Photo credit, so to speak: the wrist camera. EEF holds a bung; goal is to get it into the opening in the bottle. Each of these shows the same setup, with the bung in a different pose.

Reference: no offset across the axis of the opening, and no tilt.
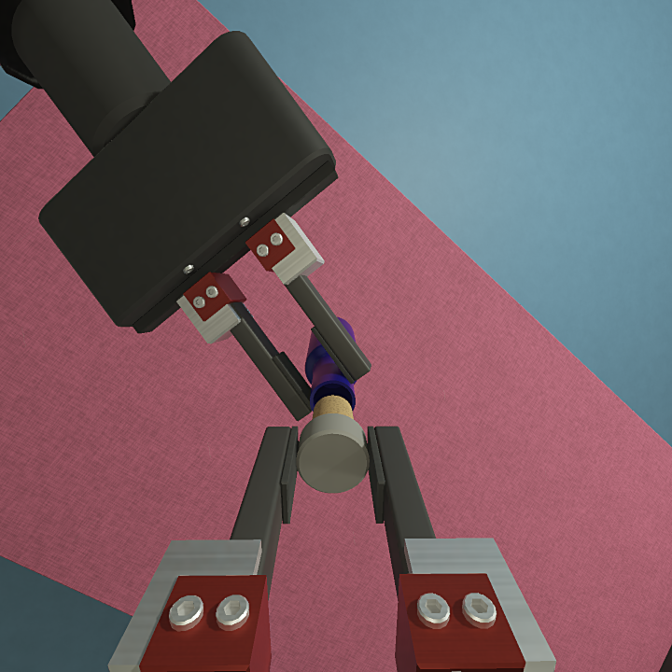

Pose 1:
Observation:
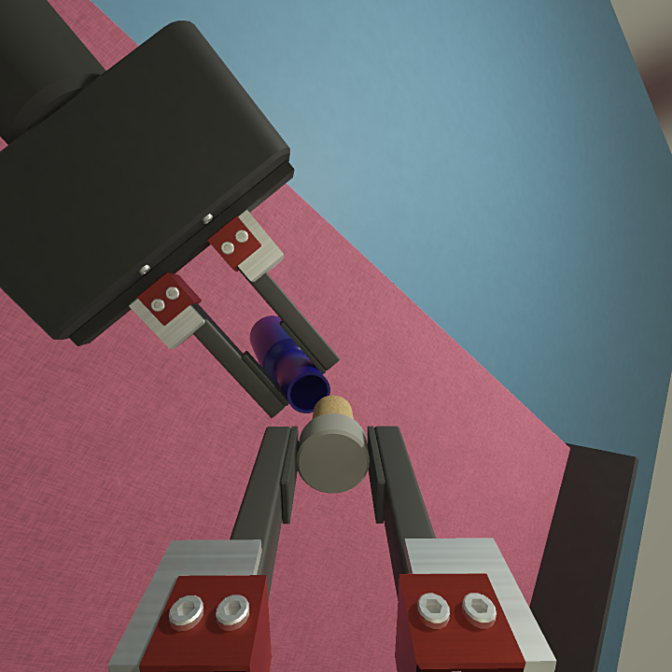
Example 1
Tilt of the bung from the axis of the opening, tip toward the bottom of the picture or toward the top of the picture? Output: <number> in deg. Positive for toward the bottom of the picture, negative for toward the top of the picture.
-1
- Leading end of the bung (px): (332, 413)
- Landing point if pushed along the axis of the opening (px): (319, 394)

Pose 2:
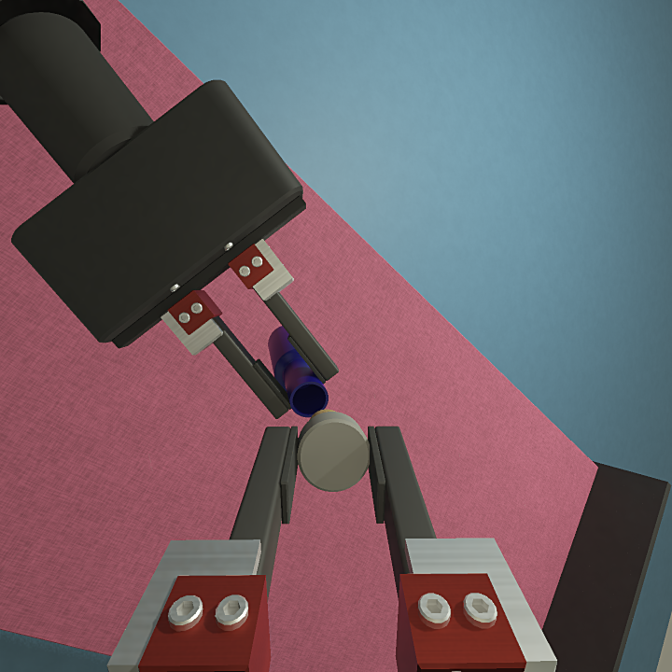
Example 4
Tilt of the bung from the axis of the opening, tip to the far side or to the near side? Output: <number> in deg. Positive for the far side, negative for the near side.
16
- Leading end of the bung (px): (326, 428)
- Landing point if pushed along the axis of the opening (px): (310, 389)

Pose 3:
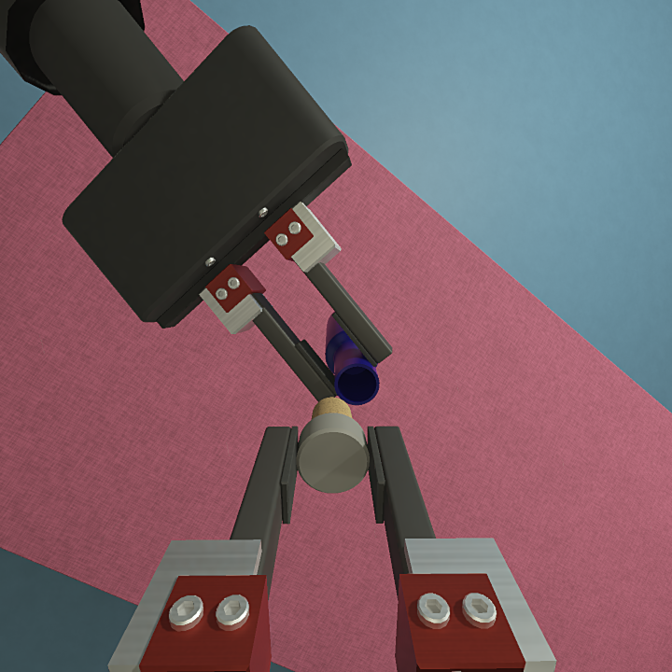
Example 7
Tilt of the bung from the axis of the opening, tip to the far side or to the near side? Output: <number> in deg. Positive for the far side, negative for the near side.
2
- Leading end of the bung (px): (331, 415)
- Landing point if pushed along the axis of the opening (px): (331, 398)

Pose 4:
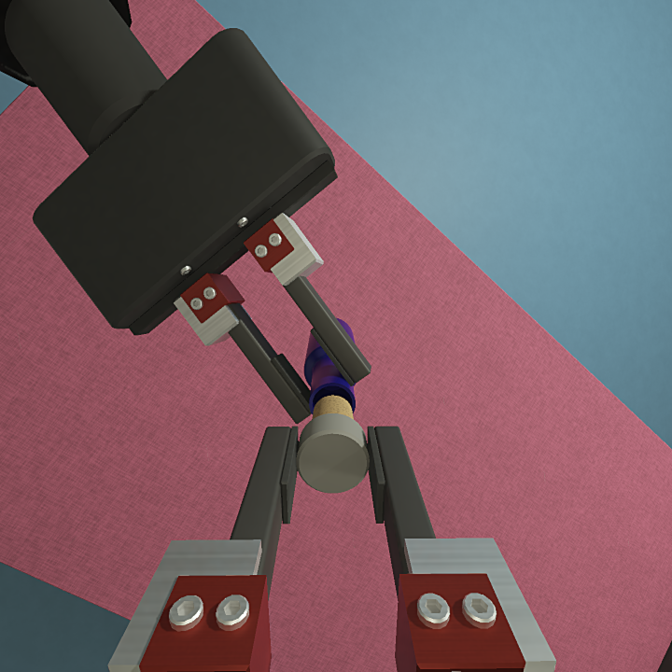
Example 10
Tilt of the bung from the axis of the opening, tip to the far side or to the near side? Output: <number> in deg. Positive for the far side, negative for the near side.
0
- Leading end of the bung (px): (332, 413)
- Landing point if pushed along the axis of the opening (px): (332, 404)

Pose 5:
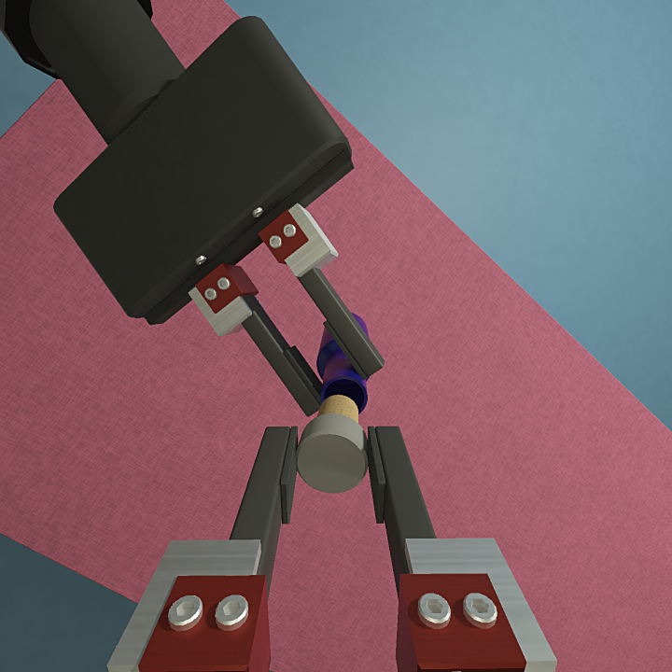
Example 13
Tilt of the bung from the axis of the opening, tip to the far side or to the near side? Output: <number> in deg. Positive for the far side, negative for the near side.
0
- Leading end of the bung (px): (338, 412)
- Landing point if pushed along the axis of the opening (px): (339, 404)

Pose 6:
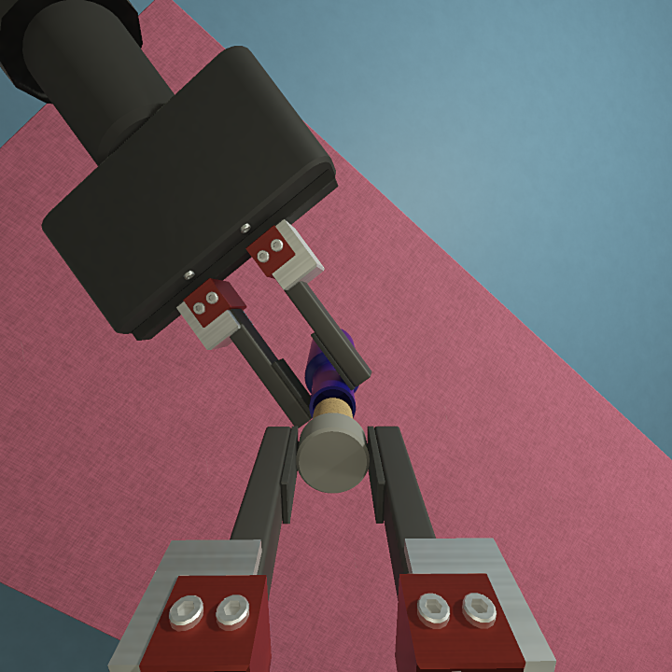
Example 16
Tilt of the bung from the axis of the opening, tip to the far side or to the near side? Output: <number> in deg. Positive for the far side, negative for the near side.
0
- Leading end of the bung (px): (332, 416)
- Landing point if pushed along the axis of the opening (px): (332, 408)

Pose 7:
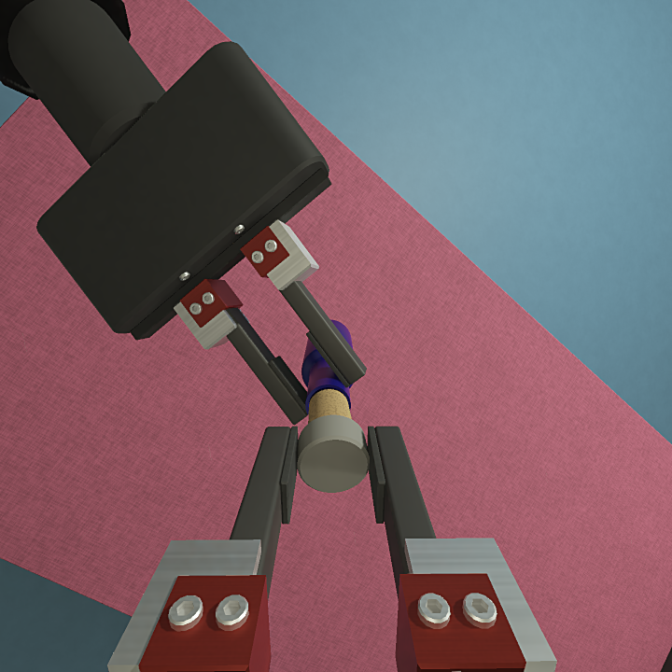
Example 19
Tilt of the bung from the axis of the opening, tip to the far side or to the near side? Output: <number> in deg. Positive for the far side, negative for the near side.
-7
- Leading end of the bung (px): (328, 406)
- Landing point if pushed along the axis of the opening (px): (328, 393)
